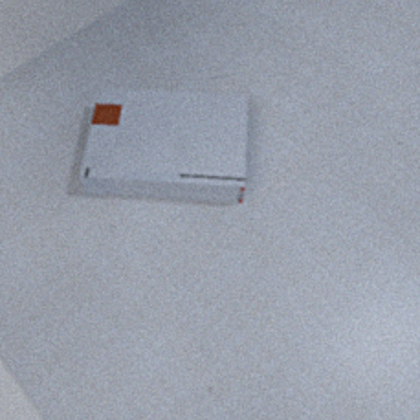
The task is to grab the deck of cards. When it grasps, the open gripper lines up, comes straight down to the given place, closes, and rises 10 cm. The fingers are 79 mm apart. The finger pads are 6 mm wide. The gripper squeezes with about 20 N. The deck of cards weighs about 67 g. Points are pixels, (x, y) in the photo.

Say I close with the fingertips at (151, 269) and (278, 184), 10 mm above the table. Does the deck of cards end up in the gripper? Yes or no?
No
